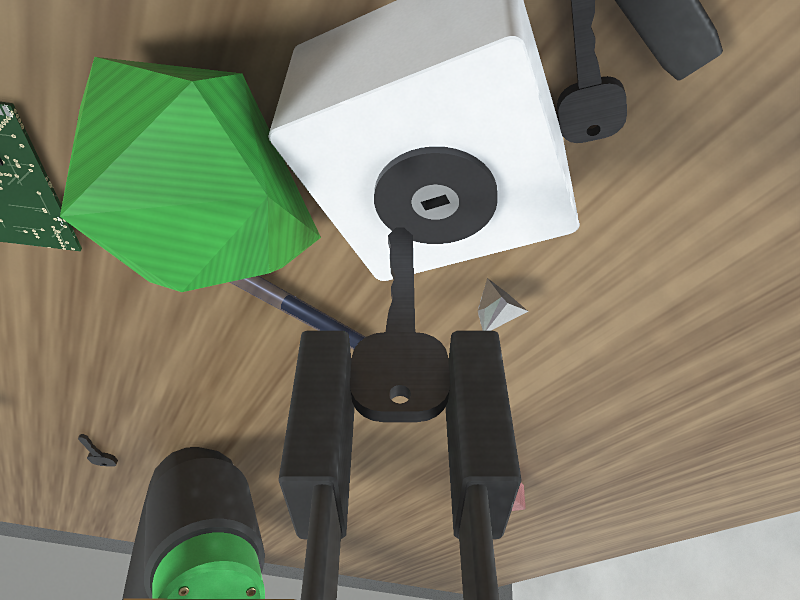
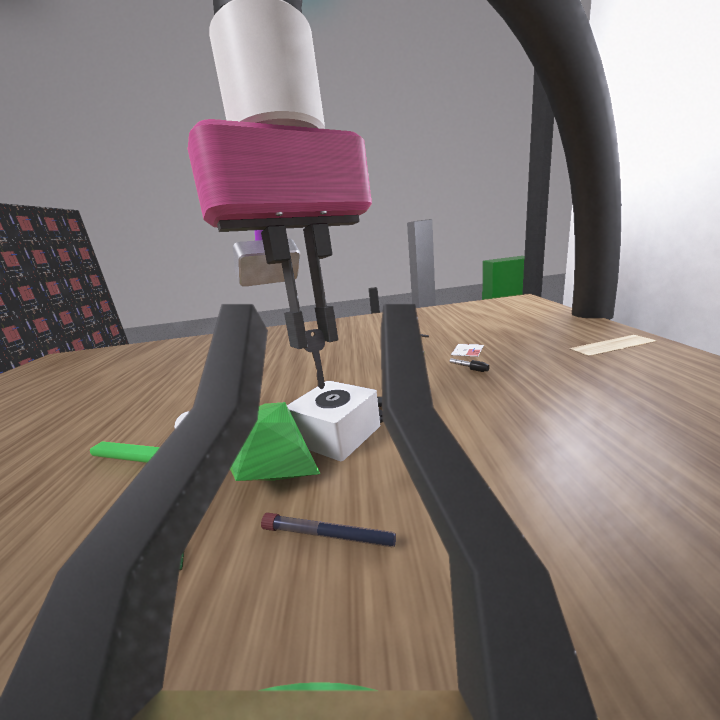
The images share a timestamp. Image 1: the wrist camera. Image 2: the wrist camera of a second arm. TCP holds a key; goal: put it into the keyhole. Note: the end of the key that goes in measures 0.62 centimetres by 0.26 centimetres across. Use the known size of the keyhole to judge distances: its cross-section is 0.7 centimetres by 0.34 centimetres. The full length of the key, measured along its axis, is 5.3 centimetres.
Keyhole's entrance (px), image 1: (435, 202)
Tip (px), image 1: (399, 231)
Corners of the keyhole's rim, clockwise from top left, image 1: (420, 201), (445, 194), (450, 203), (425, 210)
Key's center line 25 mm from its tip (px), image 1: (400, 306)
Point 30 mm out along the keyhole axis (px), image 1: (433, 295)
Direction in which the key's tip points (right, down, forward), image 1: [0.00, -0.72, 0.69]
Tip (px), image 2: (321, 389)
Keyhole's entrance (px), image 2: (332, 397)
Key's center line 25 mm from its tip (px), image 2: (317, 361)
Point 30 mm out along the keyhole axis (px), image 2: (327, 366)
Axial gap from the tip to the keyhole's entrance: 11.1 mm
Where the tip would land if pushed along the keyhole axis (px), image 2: (323, 400)
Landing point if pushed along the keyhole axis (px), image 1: (402, 199)

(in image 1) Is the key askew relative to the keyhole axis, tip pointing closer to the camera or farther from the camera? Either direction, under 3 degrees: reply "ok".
Farther

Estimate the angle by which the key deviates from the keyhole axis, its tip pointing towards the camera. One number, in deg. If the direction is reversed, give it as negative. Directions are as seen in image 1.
-7

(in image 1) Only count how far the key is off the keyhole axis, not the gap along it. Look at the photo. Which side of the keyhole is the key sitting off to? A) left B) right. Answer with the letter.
A

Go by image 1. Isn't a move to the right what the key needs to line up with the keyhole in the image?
Yes

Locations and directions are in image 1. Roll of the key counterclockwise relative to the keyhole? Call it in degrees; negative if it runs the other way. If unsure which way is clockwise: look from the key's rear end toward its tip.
-25

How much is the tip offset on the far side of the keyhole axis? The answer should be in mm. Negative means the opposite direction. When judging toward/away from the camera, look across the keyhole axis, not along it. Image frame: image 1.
-0.5

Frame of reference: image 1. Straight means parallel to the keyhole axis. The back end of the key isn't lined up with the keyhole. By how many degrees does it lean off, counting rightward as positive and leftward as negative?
+3°

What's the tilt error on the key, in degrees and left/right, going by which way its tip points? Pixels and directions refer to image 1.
3° left
